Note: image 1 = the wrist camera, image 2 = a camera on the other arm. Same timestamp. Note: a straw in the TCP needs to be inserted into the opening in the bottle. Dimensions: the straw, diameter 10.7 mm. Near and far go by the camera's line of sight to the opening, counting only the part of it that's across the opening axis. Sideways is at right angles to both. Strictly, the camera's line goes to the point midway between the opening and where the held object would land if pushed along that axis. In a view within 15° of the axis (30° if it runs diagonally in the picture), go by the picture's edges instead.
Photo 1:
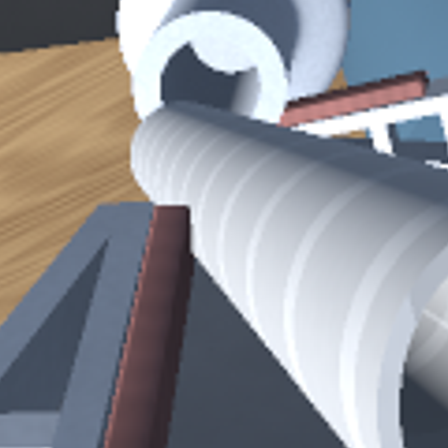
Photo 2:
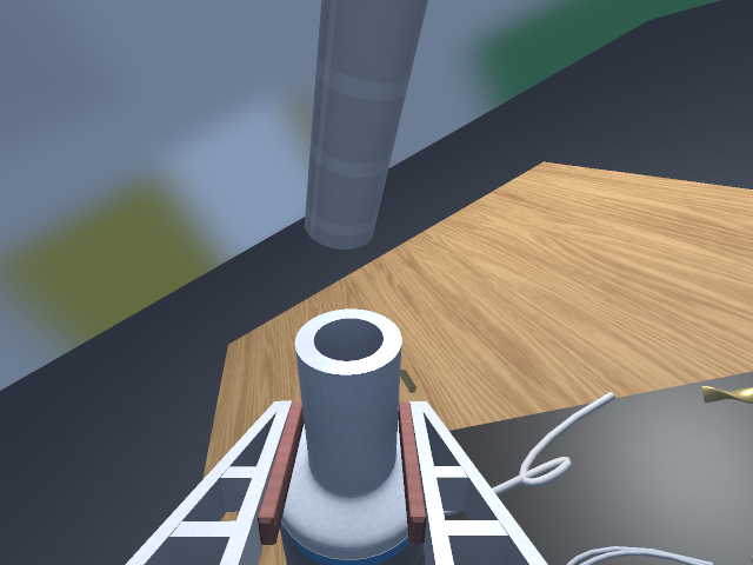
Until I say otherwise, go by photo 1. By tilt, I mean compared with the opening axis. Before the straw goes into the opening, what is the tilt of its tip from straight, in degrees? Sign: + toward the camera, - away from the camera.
-18°

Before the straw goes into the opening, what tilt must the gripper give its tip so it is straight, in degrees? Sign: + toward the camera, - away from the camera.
+18°

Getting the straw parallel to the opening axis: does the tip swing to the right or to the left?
Right

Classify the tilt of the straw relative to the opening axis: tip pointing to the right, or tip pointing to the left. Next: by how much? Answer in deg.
Left, 7°

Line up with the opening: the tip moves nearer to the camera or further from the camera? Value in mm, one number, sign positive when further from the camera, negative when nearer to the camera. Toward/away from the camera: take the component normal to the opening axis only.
-1.5
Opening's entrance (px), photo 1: [210, 87]
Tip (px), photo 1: [181, 152]
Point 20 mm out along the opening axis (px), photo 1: [190, 139]
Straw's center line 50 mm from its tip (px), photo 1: [257, 202]
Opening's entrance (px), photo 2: [348, 338]
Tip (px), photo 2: [339, 226]
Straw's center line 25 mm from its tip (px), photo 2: [367, 49]
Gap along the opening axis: 20.7 mm
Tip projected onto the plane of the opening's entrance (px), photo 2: [343, 333]
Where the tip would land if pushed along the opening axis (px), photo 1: [202, 97]
